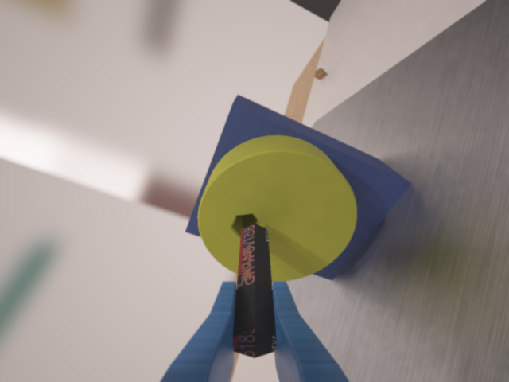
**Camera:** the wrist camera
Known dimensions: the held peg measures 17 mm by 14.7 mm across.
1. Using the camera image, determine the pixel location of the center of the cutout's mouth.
[246, 226]
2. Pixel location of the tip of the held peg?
[254, 235]
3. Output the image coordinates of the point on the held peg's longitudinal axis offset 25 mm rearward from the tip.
[254, 268]
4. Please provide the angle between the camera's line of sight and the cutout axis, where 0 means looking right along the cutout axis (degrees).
35.9
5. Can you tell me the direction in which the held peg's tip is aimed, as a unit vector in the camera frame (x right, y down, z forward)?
[0.00, -0.46, 0.89]
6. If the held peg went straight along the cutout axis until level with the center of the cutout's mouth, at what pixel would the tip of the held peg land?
[254, 229]
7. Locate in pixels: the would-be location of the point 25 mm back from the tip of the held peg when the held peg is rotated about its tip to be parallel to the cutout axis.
[254, 268]
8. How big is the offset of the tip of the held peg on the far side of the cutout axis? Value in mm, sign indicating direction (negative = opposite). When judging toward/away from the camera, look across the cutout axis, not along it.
1.7
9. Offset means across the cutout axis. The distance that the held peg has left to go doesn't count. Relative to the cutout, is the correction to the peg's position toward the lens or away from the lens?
Toward the lens
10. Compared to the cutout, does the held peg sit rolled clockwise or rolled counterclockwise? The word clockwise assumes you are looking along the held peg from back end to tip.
Counterclockwise
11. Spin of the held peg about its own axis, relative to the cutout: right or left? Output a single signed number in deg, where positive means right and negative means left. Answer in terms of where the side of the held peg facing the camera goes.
-23.4
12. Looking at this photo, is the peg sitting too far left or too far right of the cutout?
It's sitting too far right.
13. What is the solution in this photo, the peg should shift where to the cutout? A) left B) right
A
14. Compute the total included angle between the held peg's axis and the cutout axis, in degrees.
0.0
